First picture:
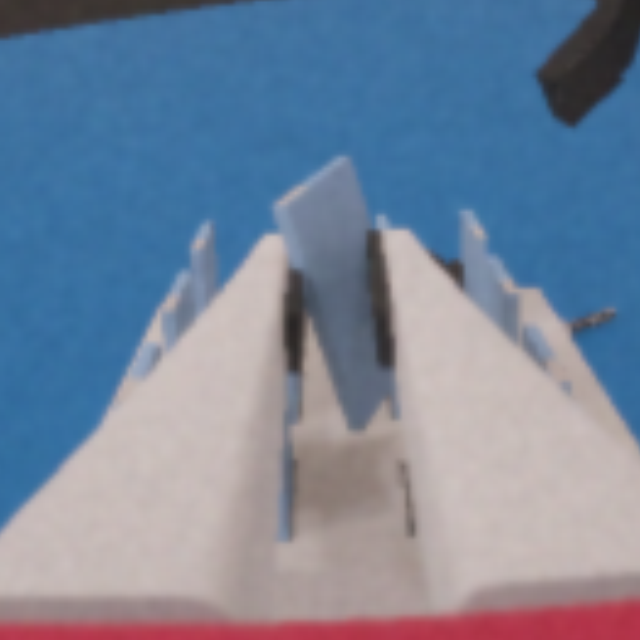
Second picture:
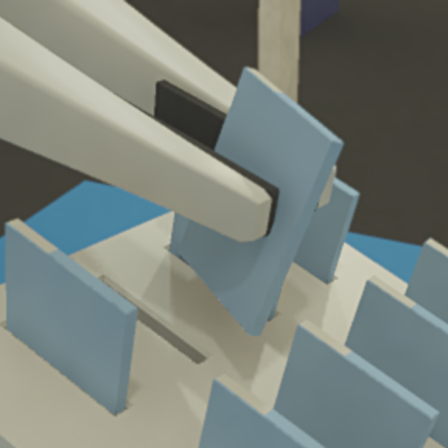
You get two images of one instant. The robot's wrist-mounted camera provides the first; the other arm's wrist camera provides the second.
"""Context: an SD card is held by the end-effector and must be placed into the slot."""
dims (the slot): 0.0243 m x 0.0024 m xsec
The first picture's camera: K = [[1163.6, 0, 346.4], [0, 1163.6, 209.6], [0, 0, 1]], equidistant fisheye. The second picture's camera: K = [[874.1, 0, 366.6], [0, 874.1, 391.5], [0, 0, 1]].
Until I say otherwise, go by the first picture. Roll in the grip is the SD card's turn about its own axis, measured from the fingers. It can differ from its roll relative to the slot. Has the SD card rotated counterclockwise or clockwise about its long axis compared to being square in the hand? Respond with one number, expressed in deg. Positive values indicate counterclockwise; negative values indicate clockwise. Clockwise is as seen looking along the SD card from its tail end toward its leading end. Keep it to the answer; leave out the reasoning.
-21
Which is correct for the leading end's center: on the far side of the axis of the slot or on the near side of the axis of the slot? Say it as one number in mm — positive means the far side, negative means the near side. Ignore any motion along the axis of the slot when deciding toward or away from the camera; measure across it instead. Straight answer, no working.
9.8
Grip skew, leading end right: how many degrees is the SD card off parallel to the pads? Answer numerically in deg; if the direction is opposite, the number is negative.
15
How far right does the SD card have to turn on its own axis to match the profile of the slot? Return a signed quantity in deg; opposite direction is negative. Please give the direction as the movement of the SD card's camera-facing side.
21
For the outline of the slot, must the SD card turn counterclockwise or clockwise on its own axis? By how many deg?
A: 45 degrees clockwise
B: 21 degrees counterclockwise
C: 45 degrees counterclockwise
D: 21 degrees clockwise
B
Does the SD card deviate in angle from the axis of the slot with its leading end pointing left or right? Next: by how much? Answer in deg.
15 degrees right
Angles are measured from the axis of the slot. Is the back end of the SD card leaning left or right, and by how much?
Left, 15°
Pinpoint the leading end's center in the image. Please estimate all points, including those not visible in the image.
(384, 393)
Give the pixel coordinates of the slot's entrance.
(414, 492)
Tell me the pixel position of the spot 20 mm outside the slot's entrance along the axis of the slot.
(410, 353)
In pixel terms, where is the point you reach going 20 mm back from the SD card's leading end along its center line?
(340, 262)
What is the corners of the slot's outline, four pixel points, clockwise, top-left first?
(400, 457), (416, 456), (430, 533), (411, 534)
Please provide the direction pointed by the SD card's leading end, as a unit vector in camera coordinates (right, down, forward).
[0.31, 0.93, 0.19]
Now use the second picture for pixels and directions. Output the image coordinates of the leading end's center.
(217, 292)
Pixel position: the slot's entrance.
(149, 318)
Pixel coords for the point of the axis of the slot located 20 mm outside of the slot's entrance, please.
(163, 219)
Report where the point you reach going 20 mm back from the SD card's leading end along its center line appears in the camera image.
(261, 179)
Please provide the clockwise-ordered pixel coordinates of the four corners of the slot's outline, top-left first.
(92, 282), (103, 277), (208, 355), (198, 361)
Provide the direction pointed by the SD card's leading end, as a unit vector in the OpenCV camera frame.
[-0.41, 0.79, 0.46]
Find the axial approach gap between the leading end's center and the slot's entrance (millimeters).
10.8
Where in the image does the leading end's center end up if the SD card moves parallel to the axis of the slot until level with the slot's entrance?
(206, 342)
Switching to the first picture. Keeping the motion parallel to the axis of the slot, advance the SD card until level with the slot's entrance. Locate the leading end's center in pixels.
(386, 464)
